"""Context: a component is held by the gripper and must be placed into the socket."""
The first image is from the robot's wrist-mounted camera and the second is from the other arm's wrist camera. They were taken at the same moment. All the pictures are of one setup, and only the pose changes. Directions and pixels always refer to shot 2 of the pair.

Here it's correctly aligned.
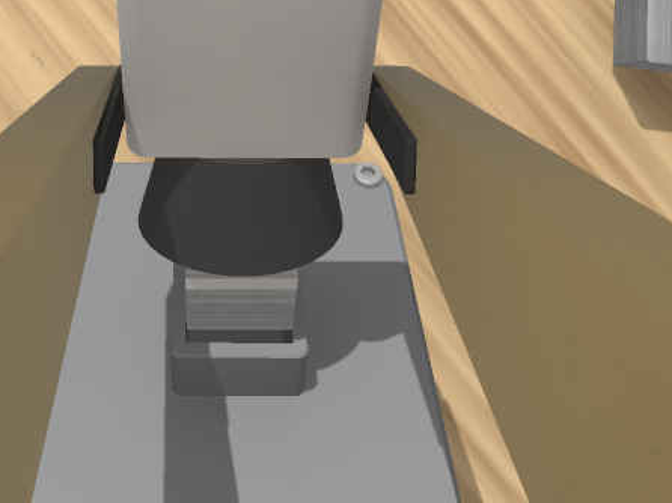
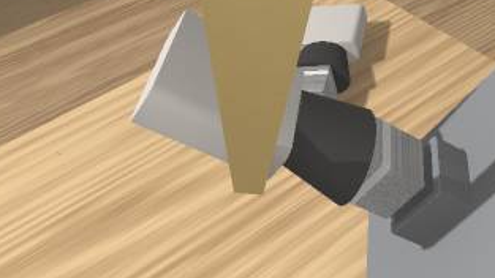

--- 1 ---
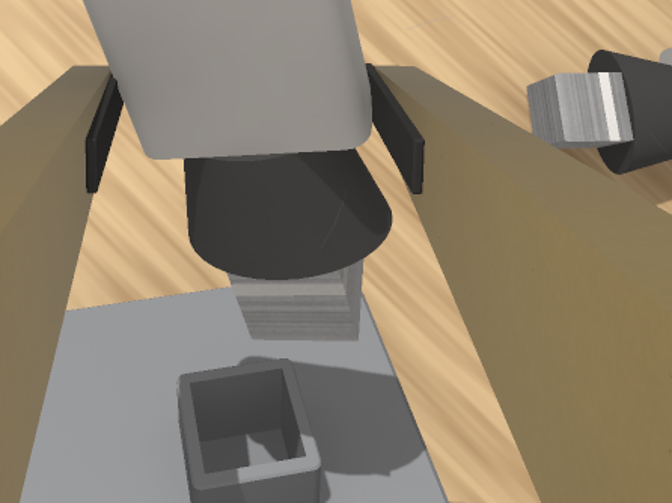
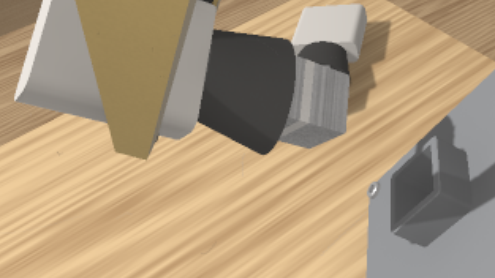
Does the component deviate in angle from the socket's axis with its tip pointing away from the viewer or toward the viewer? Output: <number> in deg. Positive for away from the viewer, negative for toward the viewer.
11
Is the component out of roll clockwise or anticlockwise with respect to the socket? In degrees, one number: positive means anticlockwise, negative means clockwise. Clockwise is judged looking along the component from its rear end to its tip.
-22
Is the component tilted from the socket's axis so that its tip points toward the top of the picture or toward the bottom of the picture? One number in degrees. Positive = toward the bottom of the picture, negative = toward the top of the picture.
-9
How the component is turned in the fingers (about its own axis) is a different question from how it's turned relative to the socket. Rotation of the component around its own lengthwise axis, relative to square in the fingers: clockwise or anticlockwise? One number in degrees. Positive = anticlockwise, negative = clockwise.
-12
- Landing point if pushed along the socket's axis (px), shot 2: (413, 154)

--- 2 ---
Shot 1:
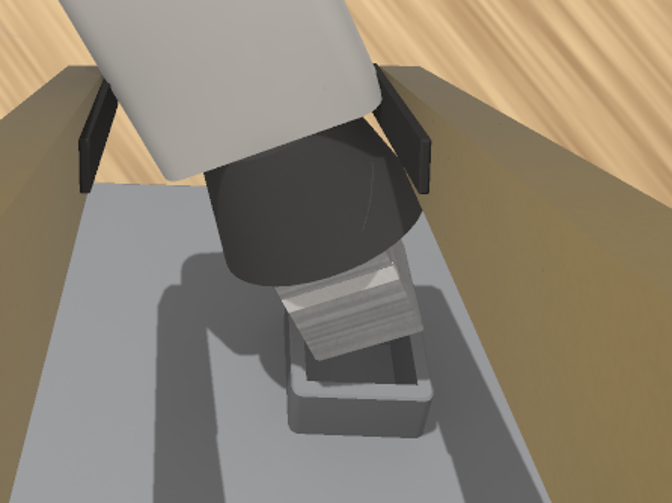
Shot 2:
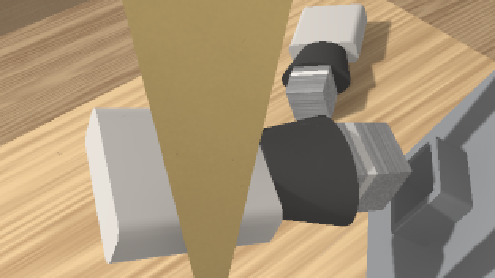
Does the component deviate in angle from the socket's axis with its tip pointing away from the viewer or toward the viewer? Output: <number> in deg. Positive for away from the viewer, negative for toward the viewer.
14
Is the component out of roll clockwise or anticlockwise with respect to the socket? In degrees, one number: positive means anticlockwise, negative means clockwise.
2
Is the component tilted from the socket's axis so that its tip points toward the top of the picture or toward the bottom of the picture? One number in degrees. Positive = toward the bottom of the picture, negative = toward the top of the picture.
-23
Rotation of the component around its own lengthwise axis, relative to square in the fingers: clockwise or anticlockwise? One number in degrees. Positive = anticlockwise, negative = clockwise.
-2
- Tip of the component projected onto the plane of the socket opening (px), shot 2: (416, 180)

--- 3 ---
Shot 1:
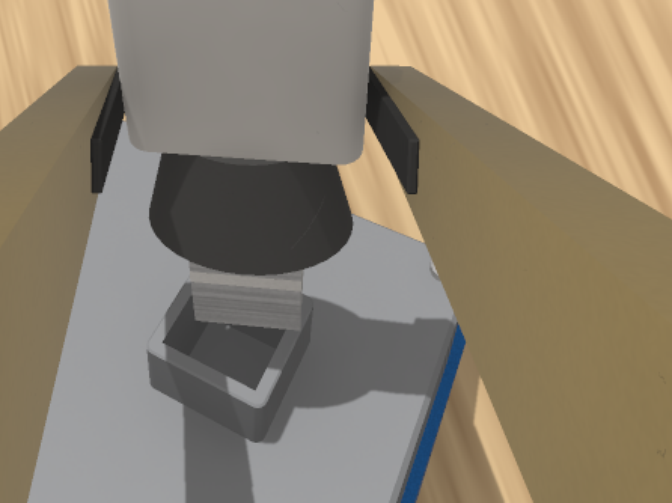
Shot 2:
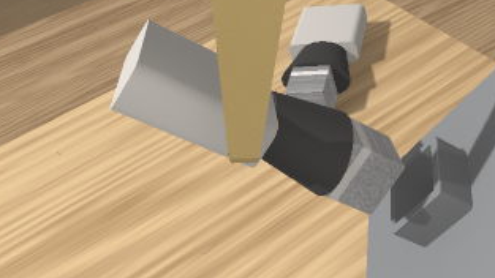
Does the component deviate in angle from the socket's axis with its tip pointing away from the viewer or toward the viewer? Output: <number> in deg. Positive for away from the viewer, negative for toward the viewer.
2
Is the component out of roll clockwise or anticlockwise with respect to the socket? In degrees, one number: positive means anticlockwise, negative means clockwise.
21
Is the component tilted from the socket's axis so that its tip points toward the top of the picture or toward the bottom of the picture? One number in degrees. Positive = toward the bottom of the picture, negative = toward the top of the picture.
-1
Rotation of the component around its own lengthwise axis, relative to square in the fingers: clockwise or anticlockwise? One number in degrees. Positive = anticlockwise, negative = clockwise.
-8
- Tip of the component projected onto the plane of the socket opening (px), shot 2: (404, 186)

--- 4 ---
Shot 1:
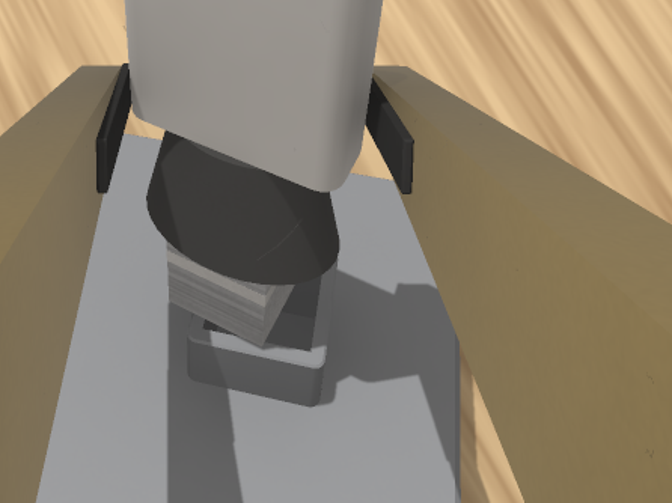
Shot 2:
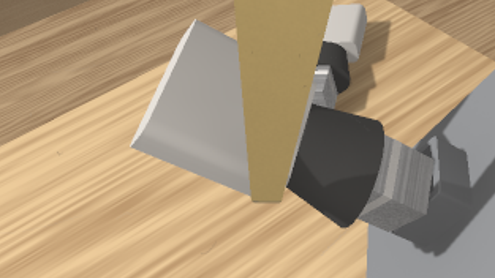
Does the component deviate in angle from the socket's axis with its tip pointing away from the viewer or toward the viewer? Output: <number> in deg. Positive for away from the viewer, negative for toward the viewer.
0
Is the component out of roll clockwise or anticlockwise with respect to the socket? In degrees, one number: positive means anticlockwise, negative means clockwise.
-16
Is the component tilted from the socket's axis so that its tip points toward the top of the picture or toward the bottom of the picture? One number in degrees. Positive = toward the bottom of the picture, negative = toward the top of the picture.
0
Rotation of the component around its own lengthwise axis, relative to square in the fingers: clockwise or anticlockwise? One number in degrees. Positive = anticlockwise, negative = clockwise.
-29
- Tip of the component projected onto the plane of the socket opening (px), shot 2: (413, 196)

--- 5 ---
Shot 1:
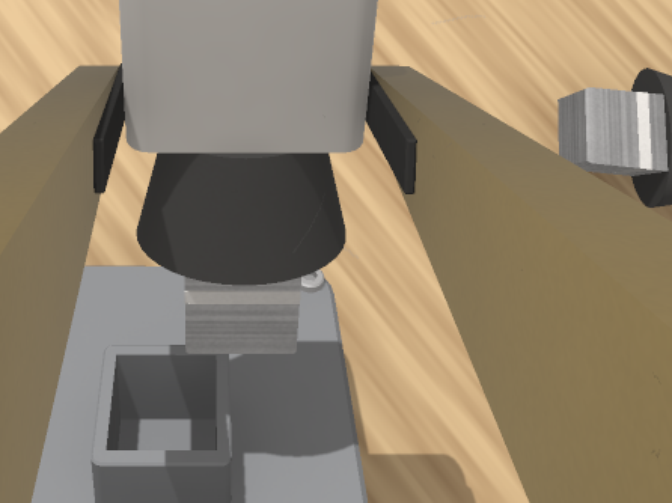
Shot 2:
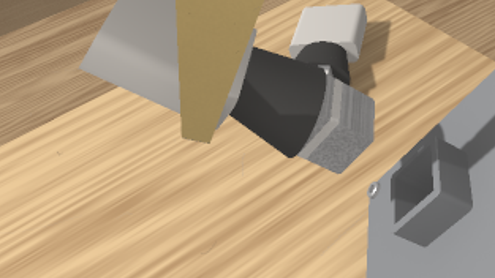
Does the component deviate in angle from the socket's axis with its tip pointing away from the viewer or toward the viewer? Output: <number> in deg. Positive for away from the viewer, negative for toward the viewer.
0
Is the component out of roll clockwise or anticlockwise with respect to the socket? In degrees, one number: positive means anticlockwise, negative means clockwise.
0
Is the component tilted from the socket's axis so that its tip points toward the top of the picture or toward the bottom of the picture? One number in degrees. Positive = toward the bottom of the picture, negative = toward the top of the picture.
0
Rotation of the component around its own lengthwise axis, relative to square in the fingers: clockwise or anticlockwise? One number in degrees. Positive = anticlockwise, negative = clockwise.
0
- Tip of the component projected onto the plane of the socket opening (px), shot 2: (403, 160)
